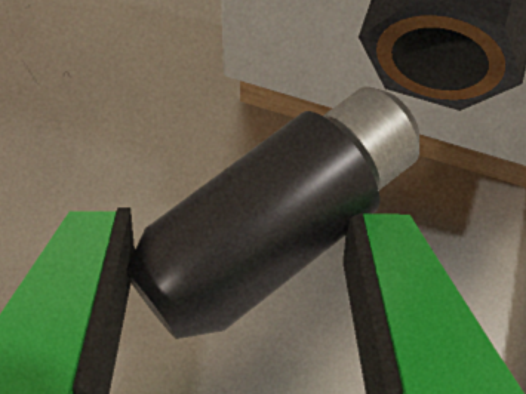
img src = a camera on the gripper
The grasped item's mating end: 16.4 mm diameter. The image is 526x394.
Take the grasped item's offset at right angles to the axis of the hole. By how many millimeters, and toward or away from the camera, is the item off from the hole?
7.2 mm away from the camera.
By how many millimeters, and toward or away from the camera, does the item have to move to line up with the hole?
7.2 mm toward the camera.
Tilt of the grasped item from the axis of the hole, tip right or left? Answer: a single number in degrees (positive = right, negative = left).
32
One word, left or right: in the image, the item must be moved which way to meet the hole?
right
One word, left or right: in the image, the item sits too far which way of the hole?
left
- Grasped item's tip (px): [396, 118]
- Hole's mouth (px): [439, 60]
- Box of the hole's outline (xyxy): [391, 27, 488, 90]
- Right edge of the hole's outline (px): [487, 72]
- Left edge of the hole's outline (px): [392, 48]
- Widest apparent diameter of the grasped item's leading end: 64 px
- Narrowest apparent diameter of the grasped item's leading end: 30 px
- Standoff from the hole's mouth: 8.8 mm
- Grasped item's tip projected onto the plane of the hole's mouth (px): [408, 78]
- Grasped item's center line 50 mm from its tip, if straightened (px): [314, 382]
